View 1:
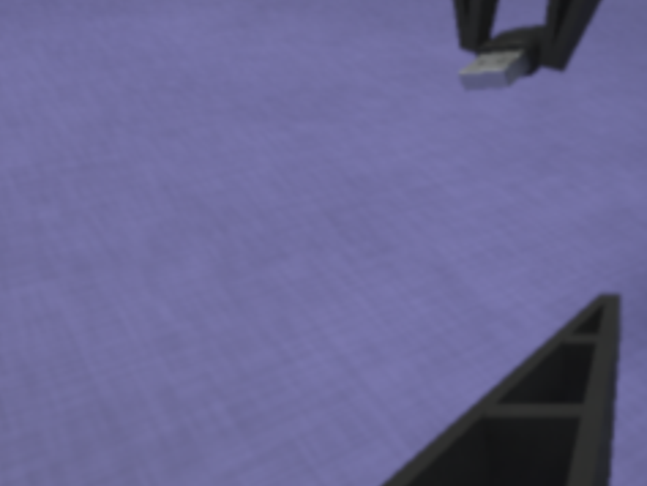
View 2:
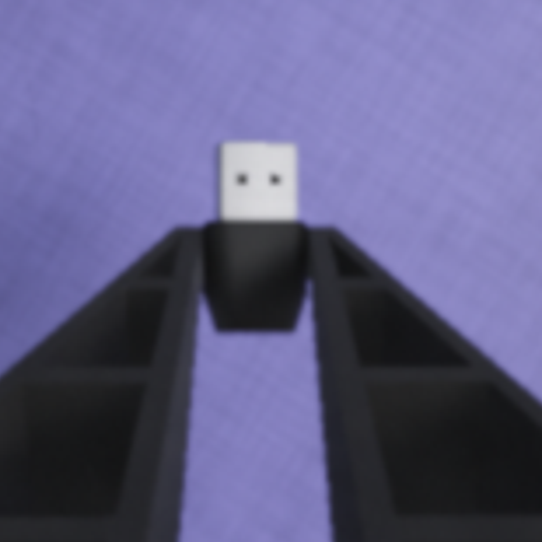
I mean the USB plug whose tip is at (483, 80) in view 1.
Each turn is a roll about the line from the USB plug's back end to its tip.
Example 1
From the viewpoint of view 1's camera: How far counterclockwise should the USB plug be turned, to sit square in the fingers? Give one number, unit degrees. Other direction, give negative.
-16.2
